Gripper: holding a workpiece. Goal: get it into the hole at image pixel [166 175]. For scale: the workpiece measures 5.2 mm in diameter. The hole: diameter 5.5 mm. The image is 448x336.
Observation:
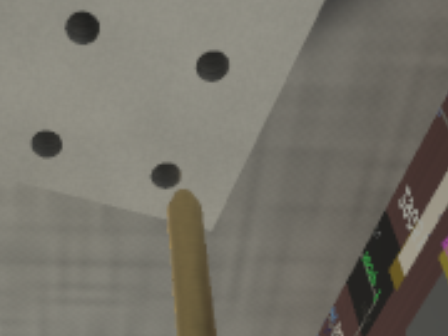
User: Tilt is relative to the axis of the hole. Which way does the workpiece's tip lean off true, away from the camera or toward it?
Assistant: Toward
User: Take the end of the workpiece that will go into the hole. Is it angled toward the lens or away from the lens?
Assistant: Toward the lens
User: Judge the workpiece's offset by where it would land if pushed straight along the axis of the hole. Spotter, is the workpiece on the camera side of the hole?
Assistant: Yes
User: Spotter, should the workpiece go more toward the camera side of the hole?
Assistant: No
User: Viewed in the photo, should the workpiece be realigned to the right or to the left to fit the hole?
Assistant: Left
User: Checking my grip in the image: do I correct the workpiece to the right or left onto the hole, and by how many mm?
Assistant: Left, 2.4 mm
